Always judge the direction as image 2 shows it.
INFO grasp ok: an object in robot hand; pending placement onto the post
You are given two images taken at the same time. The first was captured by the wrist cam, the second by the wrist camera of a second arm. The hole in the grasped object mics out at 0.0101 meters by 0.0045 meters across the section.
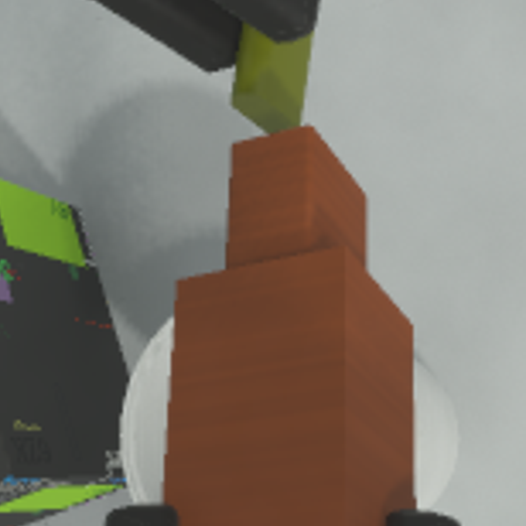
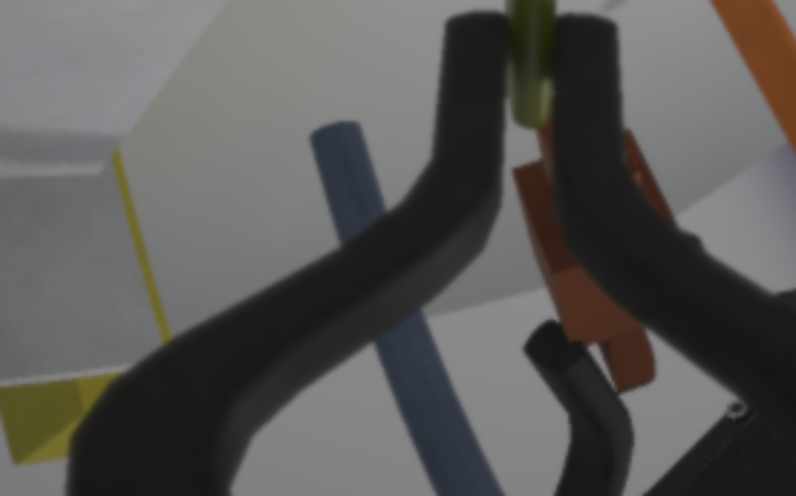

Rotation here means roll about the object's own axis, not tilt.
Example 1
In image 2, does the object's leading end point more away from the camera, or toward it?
Toward
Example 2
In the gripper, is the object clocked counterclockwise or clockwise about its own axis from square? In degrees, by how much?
25 deg clockwise
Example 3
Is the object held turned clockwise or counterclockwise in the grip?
Clockwise
